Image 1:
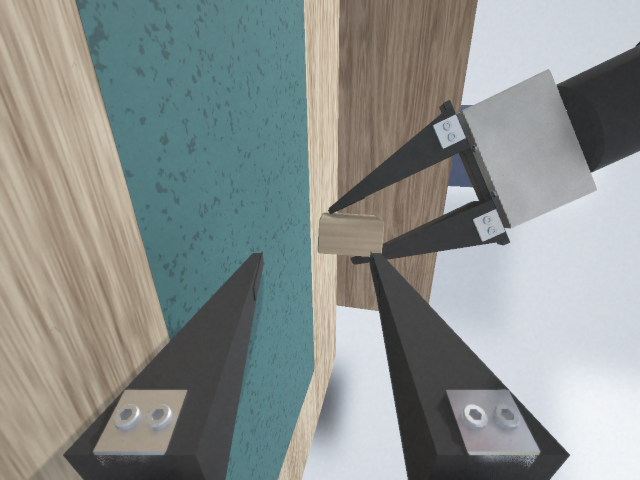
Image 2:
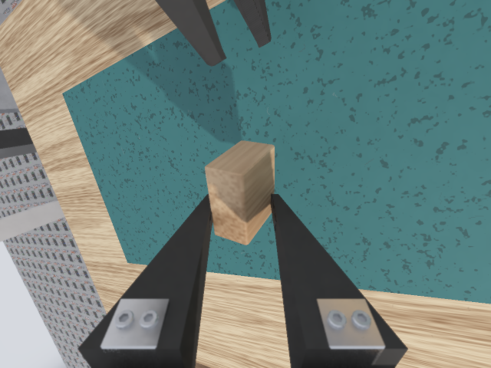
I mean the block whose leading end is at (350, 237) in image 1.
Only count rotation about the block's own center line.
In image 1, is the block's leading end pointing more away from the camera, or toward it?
Toward

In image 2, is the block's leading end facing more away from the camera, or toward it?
Toward

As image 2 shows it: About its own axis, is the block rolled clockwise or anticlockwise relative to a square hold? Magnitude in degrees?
Clockwise, 28.7°

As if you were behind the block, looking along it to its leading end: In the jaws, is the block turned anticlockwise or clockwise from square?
Anticlockwise
